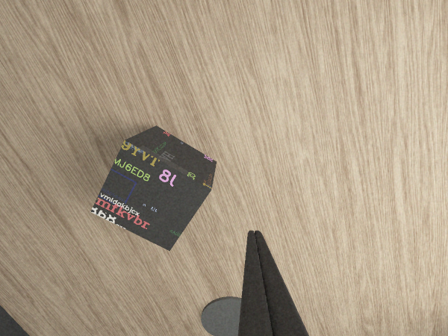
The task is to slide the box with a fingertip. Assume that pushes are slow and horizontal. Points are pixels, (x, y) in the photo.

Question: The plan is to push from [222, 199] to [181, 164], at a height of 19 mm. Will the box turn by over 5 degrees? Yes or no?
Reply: Yes
